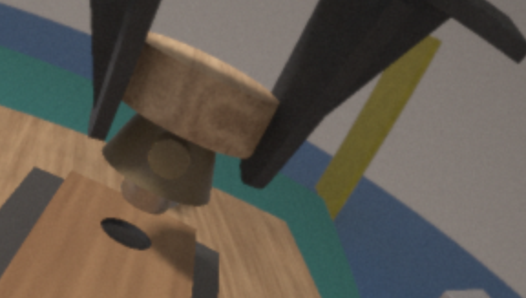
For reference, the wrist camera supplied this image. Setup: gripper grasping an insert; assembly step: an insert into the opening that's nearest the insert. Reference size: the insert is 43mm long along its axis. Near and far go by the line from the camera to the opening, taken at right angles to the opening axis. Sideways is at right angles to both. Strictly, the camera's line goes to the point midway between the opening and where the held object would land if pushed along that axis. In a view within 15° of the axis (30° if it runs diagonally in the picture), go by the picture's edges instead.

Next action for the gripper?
It's lined up and straight, so guide it straight in.
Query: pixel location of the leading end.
[142, 201]
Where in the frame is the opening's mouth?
[126, 233]
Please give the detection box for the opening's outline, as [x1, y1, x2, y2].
[100, 217, 151, 250]
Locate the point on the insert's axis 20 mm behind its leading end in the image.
[172, 140]
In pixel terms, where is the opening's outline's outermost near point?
[120, 244]
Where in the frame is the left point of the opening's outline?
[101, 220]
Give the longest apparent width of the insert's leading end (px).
47 px
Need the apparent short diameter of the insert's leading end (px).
17 px
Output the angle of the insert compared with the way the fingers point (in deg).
22 degrees
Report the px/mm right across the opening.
3.5
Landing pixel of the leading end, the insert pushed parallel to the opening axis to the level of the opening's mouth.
[127, 233]
